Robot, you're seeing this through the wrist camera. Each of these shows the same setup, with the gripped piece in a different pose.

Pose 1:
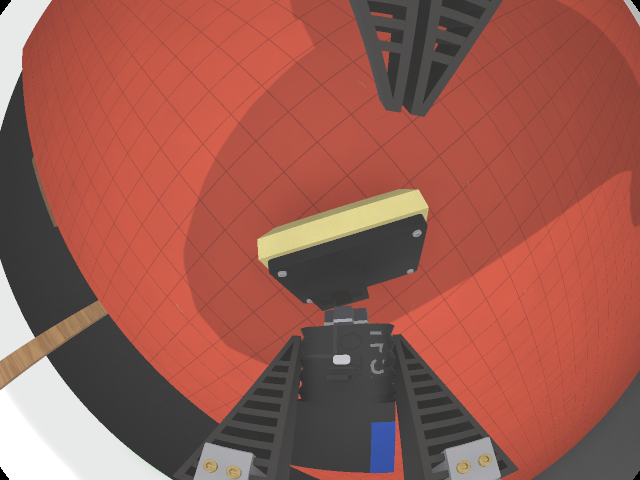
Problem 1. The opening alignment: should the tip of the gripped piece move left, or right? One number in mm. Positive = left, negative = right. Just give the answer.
1.1

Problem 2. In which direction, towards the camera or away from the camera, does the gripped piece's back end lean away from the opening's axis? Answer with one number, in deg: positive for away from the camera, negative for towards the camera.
1

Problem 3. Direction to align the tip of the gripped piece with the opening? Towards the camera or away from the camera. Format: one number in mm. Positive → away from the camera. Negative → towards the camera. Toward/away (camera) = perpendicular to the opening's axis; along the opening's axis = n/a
2.2

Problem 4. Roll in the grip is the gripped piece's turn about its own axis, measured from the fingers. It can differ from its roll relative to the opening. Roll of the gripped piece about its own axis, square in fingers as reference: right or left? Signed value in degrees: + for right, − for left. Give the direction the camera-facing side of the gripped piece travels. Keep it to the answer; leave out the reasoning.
-13

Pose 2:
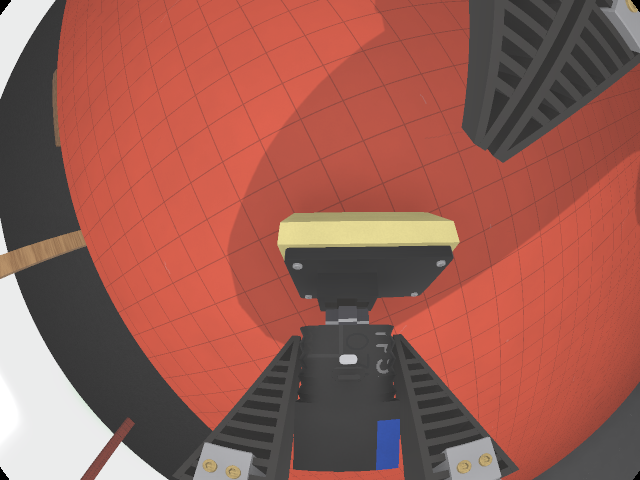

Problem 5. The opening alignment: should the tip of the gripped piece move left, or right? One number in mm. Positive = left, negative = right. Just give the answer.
0.0

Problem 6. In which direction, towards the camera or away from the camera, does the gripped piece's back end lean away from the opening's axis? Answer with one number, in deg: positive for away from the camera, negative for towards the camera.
0

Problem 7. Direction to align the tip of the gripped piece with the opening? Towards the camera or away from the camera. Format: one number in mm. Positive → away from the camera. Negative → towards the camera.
0.0

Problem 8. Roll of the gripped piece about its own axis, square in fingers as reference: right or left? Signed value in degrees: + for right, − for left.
0

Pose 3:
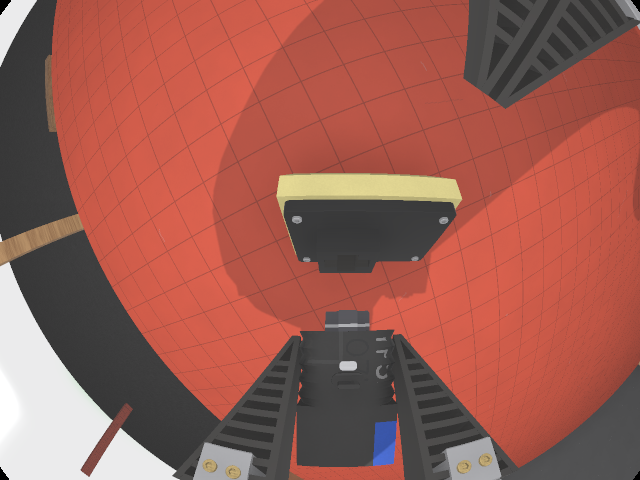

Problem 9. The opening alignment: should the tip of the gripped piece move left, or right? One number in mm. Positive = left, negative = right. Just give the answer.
-0.4

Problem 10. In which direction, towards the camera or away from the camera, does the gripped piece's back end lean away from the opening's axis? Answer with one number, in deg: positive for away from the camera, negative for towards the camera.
5

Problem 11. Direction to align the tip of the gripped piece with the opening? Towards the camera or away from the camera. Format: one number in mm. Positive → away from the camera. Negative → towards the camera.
-7.8

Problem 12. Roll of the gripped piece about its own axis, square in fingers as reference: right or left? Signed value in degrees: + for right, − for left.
0

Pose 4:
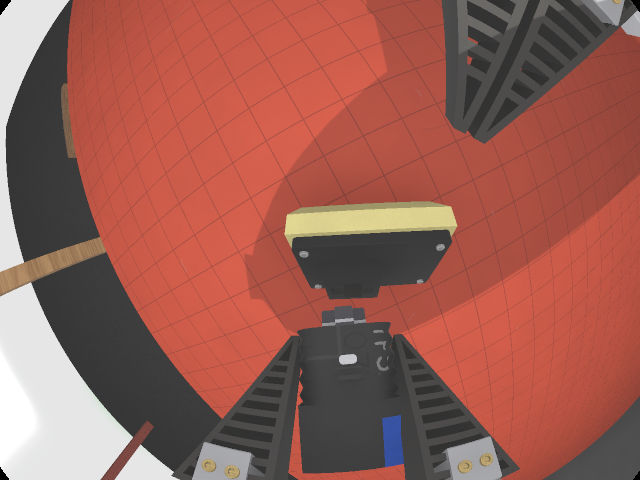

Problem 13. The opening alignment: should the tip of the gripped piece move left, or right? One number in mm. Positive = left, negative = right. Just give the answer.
-5.4

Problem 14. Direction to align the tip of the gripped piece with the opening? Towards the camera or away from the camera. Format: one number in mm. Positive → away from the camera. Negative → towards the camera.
3.6

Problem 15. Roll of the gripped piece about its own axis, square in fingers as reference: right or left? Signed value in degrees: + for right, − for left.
0

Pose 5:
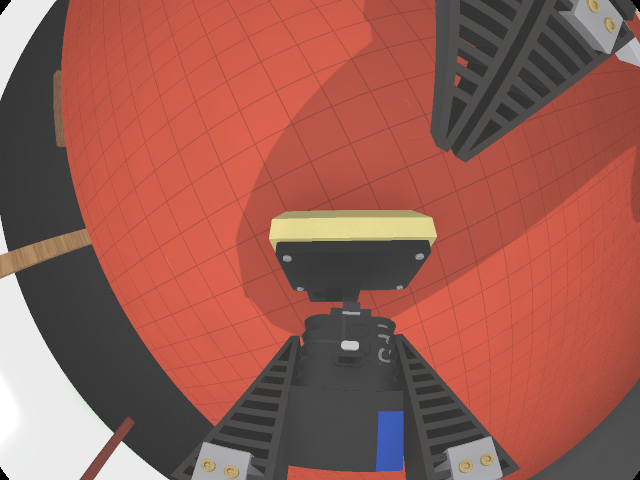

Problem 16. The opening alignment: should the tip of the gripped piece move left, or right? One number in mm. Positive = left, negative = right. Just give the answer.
9.2

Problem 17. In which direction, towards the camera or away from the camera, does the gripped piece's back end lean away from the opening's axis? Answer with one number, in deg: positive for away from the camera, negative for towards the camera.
-19

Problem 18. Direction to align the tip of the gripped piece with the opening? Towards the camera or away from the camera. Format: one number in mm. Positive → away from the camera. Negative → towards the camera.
2.5

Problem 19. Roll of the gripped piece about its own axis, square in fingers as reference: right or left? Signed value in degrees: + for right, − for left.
1

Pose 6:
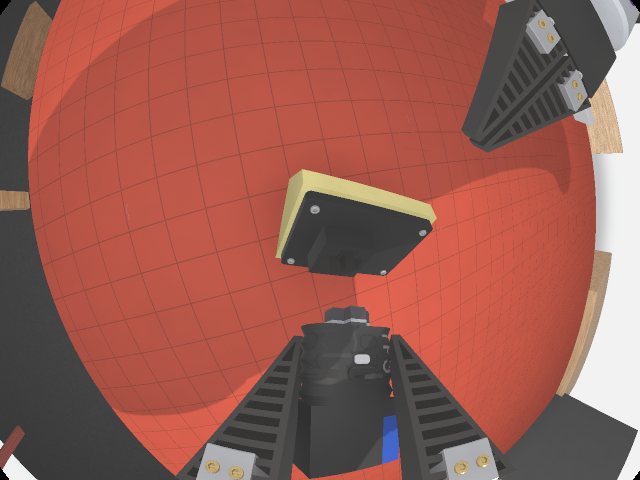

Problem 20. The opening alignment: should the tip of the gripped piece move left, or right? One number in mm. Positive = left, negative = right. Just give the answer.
-0.6

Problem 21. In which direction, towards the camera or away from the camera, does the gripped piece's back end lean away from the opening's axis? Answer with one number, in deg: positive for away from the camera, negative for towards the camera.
6

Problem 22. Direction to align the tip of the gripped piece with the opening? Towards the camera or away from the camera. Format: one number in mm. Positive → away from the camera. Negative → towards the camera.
-5.2

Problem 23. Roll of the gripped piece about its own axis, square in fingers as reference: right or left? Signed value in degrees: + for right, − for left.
28
